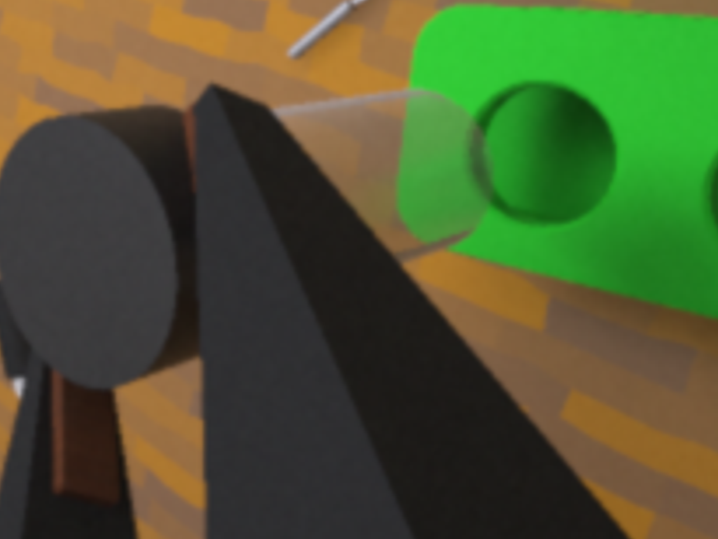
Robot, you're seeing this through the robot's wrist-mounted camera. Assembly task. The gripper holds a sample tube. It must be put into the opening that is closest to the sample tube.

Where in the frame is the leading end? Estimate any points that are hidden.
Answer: [416, 170]
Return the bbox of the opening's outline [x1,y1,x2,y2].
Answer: [467, 84, 614, 226]
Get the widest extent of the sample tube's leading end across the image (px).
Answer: 148 px
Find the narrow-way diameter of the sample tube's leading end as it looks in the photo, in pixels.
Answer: 133 px
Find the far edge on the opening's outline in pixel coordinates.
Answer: [469, 168]
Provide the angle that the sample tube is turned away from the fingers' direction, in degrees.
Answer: 56°
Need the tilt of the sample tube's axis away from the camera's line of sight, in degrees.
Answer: 31°
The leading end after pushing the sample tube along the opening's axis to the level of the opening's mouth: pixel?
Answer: [531, 149]
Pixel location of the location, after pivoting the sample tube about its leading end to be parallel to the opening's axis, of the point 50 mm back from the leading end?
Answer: [231, 204]
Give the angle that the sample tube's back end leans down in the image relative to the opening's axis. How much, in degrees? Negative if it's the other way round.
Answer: +2
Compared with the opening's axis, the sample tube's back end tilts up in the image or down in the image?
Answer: down
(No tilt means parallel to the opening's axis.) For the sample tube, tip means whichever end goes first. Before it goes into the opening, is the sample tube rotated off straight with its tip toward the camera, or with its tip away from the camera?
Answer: It's rotated with its tip toward the camera.
